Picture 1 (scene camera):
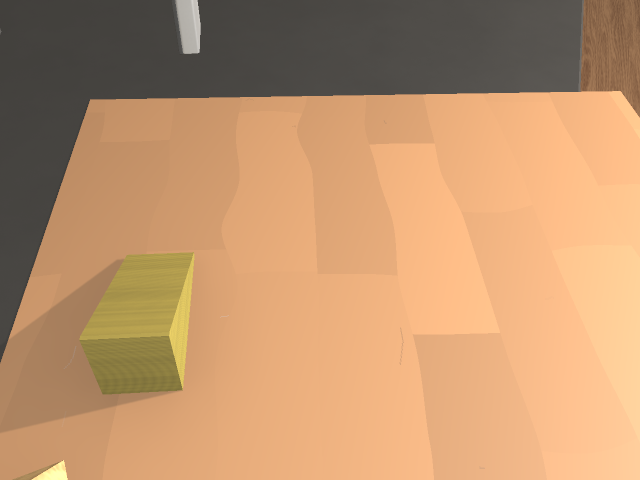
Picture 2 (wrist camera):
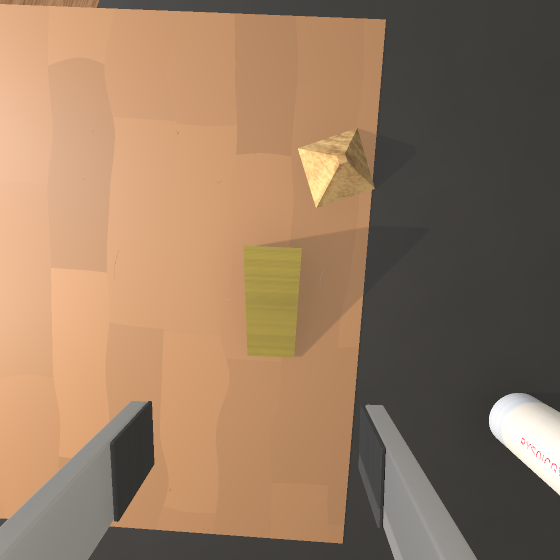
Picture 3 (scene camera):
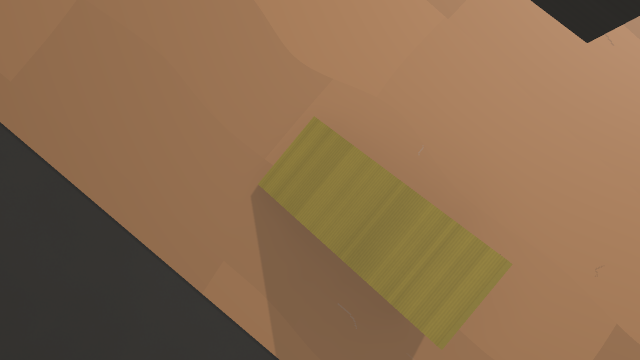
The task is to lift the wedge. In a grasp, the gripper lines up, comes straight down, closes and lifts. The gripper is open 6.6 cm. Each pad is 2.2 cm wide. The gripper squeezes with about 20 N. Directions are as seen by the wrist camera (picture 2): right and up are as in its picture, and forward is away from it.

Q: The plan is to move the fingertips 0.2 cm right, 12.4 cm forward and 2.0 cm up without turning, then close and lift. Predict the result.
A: It's held firmly, and lifts cleanly.

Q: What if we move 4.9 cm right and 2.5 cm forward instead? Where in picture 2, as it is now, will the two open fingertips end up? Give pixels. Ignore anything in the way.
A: (300, 402) and (466, 404)

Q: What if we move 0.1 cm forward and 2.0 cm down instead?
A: (154, 491) and (357, 495)
